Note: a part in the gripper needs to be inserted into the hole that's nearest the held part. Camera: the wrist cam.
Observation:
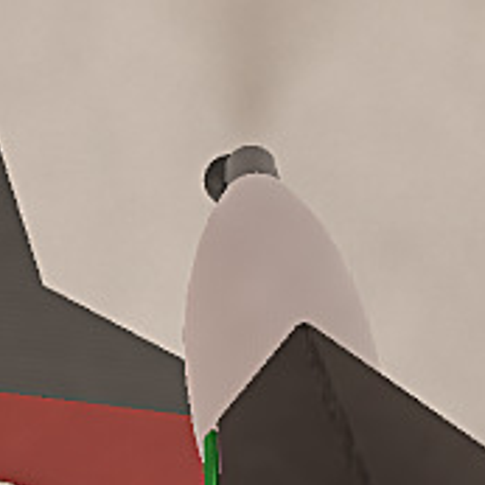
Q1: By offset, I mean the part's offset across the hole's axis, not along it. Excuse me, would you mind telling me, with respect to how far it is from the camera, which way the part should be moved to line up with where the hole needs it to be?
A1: Farther from the camera

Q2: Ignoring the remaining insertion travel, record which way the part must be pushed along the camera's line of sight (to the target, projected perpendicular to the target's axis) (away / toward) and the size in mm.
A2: Away, 2.5 mm

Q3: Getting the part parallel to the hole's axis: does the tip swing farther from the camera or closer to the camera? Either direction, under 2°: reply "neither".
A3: Farther

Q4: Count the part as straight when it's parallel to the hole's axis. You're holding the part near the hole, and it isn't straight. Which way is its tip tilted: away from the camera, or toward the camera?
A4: toward
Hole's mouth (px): [231, 180]
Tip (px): [250, 167]
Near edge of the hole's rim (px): [227, 154]
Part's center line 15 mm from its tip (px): [263, 248]
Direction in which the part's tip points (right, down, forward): [0.03, -0.31, 0.95]
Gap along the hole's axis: 0.0040 m
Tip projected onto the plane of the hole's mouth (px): [247, 153]
